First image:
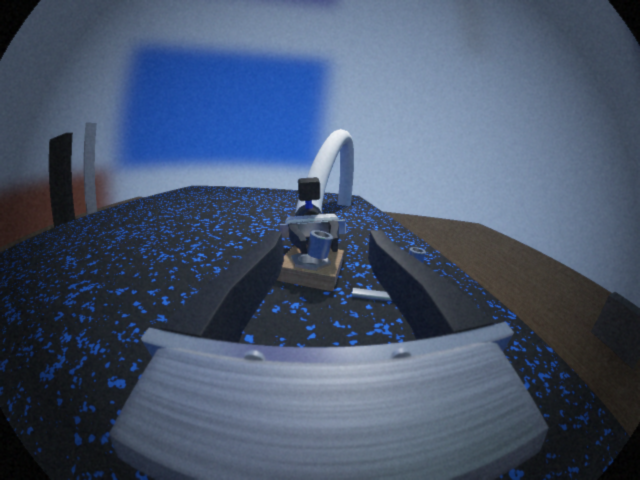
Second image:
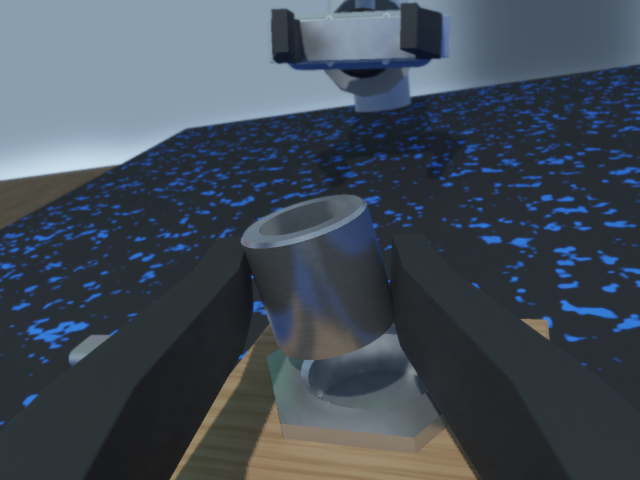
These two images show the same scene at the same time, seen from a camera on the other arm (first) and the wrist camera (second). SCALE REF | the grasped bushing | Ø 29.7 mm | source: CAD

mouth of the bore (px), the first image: (310, 258)
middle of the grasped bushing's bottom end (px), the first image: (317, 254)
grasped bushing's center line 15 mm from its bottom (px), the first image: (319, 243)
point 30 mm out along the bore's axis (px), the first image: (312, 237)
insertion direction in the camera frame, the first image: [-0.09, 0.95, 0.29]
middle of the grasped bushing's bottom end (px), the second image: (336, 324)
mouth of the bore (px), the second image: (372, 362)
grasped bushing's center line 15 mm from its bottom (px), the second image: (318, 269)
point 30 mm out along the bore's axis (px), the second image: (357, 246)
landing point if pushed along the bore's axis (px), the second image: (341, 357)
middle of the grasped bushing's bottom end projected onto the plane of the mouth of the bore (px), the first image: (316, 260)
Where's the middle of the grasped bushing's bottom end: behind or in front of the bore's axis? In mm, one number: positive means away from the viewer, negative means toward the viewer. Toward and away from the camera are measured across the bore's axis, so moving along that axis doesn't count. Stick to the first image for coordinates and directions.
-3.2
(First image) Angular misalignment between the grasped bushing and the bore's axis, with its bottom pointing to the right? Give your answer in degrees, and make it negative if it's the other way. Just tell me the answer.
-8
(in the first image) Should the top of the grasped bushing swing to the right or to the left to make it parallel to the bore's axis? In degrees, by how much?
8° left
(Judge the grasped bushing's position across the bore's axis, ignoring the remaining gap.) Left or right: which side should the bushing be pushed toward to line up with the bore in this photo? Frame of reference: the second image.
right
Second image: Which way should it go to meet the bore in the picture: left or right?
Right
